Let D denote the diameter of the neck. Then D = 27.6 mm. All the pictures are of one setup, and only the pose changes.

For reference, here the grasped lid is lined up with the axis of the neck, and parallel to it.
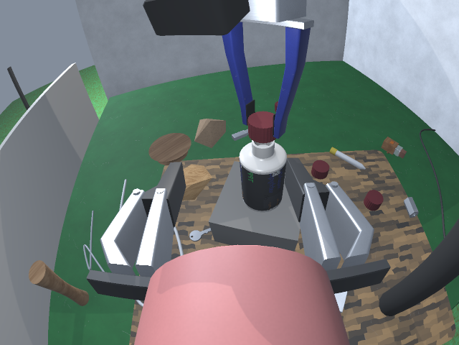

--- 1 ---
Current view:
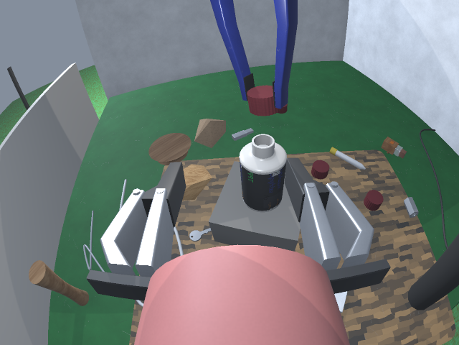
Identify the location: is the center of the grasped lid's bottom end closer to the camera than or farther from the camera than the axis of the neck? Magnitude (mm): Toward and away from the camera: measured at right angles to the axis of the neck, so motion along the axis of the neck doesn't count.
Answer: 2.8 mm farther

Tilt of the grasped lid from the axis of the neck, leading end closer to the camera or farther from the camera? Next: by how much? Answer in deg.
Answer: 4° closer

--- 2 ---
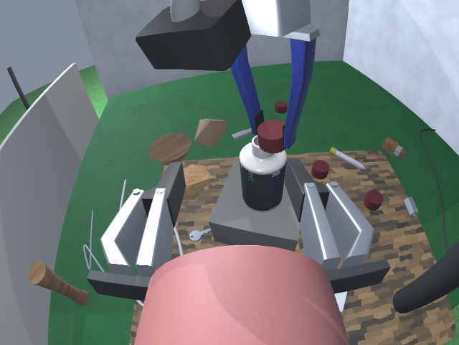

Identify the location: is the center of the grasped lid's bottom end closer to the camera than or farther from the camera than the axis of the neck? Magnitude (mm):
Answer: 8.3 mm closer

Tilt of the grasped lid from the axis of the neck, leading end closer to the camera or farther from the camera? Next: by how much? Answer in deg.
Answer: 3° farther

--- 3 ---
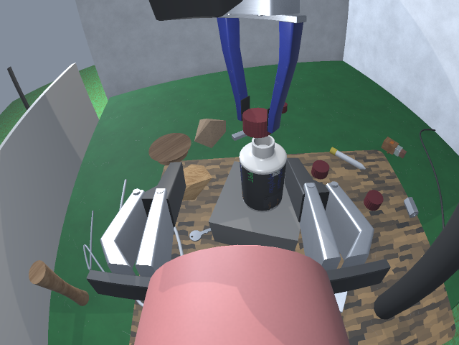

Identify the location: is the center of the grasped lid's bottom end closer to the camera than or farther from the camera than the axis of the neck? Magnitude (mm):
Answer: 5.6 mm farther

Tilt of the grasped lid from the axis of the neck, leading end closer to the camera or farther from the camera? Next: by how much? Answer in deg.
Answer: 3° closer

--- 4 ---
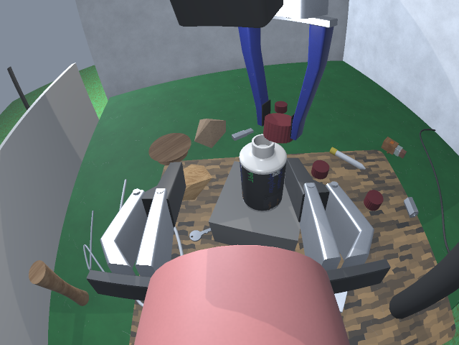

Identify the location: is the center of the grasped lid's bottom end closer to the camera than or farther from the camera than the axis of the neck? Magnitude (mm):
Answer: 8.6 mm closer

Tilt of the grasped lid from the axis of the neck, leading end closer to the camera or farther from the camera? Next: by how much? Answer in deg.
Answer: 10° closer

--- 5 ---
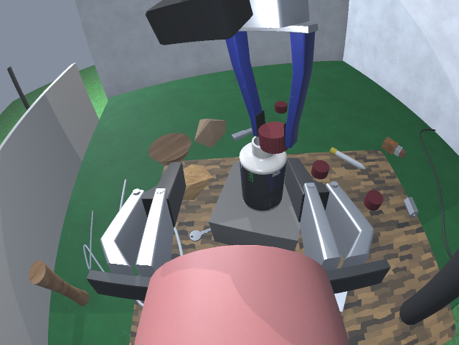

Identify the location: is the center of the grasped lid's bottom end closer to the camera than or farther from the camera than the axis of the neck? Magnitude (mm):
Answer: 11.2 mm closer

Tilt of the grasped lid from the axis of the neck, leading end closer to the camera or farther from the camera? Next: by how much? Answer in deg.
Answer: 4° closer

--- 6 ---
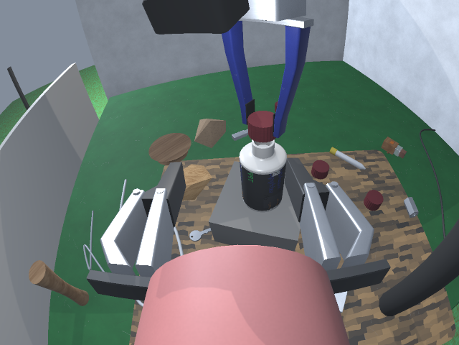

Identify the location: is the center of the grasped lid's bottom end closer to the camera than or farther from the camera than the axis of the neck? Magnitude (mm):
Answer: 0.2 mm closer

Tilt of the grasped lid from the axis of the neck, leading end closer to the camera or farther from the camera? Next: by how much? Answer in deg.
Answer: 0°

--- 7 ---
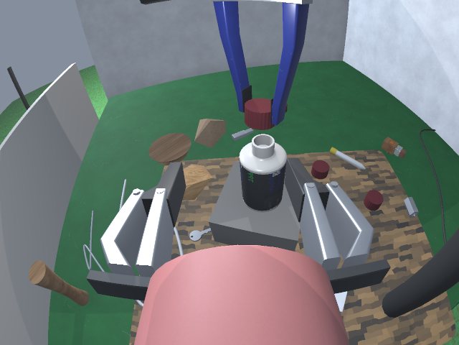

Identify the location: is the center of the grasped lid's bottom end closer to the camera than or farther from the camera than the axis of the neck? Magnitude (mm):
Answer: 5.1 mm closer

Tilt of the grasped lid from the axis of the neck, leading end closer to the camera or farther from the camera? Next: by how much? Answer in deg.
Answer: 3° closer
